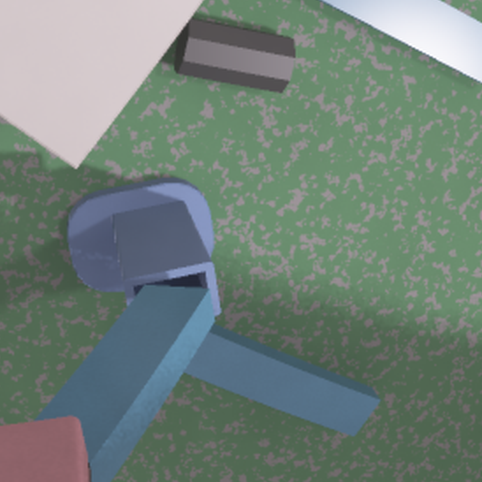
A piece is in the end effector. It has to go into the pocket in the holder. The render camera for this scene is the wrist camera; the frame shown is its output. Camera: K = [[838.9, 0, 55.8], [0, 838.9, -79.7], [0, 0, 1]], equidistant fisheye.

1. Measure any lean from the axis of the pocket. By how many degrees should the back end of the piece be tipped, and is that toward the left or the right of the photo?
31°, toward the right.
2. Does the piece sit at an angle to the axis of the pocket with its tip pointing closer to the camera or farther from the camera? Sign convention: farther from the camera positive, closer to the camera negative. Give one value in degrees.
-1
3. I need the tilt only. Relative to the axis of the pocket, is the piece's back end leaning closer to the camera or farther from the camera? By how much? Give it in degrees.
farther, 1°
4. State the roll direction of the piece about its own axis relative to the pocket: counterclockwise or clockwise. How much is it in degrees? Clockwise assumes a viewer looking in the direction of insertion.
0°
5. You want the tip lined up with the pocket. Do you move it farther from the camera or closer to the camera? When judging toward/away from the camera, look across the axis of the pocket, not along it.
farther
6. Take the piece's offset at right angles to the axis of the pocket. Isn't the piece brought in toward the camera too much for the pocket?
Yes
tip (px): [179, 302]
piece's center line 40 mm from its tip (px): [97, 417]
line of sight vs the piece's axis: 41°
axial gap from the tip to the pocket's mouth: 11.0 mm
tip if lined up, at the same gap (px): [179, 318]
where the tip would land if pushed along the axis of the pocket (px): [173, 282]
